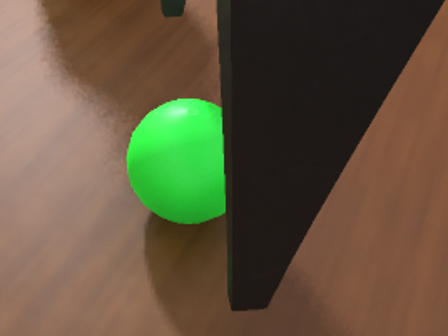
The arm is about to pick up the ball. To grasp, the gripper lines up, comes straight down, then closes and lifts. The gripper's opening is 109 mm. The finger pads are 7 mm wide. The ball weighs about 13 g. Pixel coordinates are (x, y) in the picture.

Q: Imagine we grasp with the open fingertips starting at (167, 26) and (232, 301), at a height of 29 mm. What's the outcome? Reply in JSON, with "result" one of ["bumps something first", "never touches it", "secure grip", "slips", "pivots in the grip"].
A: {"result": "slips"}
